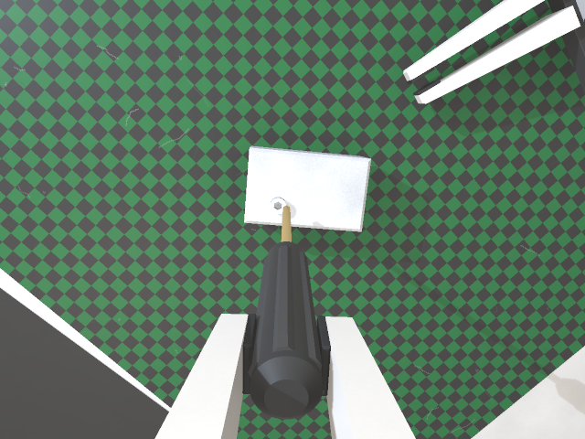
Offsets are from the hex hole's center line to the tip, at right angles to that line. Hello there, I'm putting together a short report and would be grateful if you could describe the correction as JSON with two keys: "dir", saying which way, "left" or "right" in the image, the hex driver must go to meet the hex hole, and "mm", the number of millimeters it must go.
{"dir": "left", "mm": 4}
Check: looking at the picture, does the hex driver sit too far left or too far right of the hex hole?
Too far right
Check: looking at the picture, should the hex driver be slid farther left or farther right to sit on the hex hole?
Farther left
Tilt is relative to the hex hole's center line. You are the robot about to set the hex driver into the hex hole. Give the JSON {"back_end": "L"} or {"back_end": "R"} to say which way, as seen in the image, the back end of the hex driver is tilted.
{"back_end": "L"}
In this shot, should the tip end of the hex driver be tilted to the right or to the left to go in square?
It should be tilted to the left.
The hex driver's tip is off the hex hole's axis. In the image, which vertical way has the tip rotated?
Up
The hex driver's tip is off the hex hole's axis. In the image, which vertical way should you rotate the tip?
Down
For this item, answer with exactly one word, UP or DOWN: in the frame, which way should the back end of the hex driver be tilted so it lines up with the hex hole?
UP
